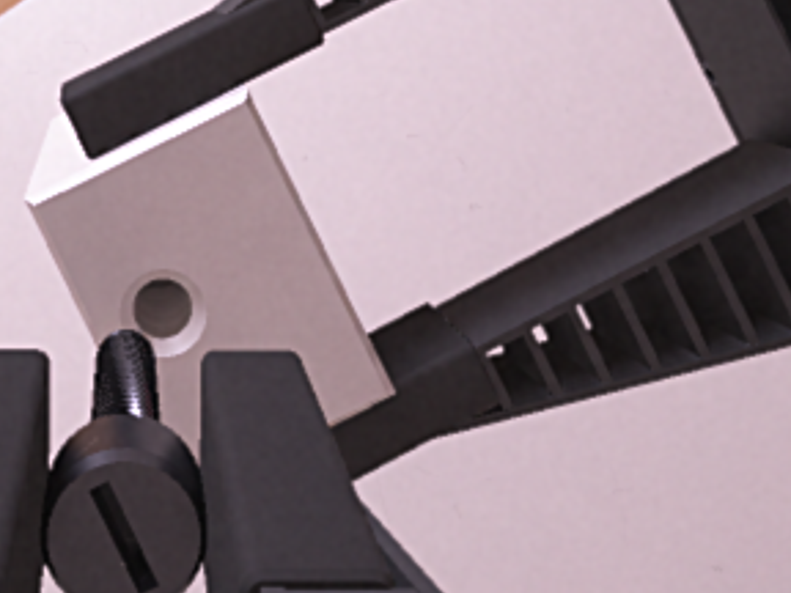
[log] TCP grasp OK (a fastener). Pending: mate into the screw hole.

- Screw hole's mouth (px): (163, 313)
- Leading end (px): (125, 358)
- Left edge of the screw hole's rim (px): (133, 316)
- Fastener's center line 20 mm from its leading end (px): (125, 430)
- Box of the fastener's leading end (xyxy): [95, 328, 155, 388]
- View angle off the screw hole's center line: 19°
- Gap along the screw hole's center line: 10.7 mm
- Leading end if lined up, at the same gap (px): (167, 342)
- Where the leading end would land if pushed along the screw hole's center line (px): (124, 328)
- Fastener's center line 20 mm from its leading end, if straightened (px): (128, 430)
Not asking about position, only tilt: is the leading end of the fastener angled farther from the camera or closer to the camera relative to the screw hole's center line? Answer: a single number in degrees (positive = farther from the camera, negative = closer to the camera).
0
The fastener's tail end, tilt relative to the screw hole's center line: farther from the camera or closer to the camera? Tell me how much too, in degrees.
0°
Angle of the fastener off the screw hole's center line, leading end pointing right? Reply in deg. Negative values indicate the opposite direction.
1
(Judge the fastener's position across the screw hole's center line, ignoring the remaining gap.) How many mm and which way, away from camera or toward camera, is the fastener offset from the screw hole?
1.5 mm away from the camera.
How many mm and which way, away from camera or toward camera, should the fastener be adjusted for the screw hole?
1.5 mm toward the camera.
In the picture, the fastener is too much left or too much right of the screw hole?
Too much left
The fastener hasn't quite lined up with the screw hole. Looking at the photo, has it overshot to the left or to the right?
It has overshot to the left.
